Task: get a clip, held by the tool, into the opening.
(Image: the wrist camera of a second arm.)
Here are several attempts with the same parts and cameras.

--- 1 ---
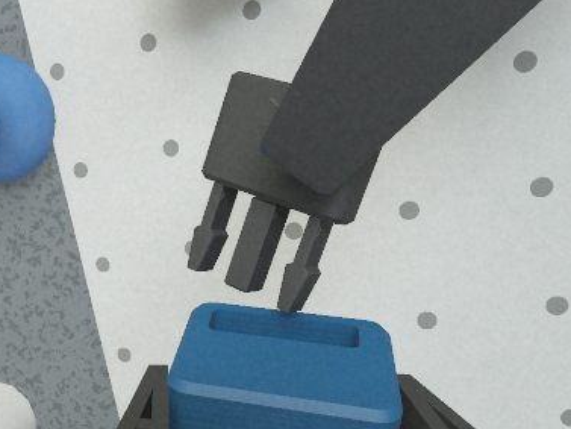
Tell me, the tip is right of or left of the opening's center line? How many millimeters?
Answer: Left, 7.7 mm
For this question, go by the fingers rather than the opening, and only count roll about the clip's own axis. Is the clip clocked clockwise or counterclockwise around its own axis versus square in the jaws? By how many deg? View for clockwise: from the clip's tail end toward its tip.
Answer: Clockwise, 25 degrees
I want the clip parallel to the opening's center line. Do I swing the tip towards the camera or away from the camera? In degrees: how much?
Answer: Away, 15 degrees
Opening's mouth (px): [282, 327]
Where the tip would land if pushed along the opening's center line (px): [241, 300]

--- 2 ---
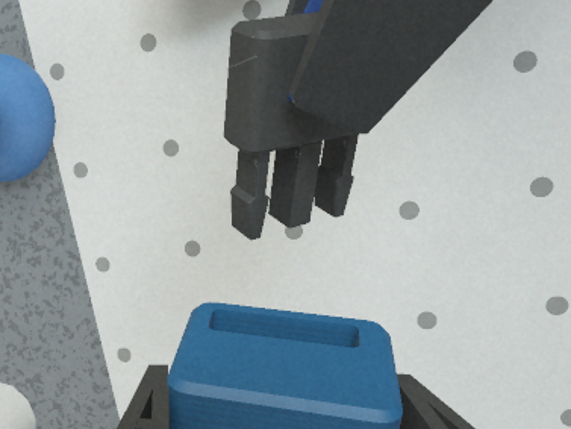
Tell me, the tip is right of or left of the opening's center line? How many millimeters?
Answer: Left, 1.1 mm
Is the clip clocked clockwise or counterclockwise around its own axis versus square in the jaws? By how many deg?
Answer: Counterclockwise, 29 degrees
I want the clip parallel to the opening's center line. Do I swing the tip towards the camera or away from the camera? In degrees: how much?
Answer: Towards, 6 degrees
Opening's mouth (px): [282, 327]
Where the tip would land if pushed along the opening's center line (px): [282, 277]

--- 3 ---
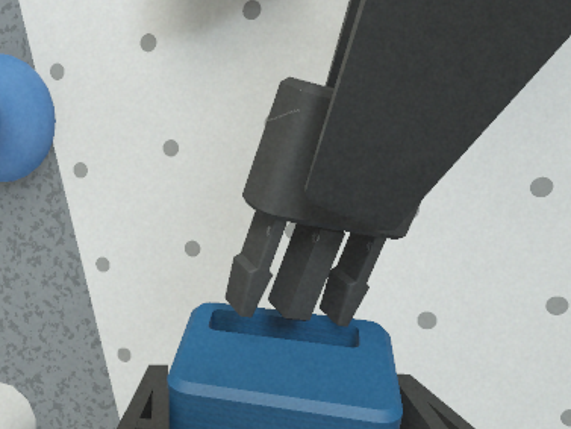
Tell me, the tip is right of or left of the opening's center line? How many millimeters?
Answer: Right, 0.4 mm
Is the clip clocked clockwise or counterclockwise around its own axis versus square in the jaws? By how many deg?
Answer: Counterclockwise, 31 degrees
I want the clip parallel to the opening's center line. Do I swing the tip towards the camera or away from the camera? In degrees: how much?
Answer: Away, 7 degrees
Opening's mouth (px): [282, 327]
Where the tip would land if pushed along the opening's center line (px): [285, 327]
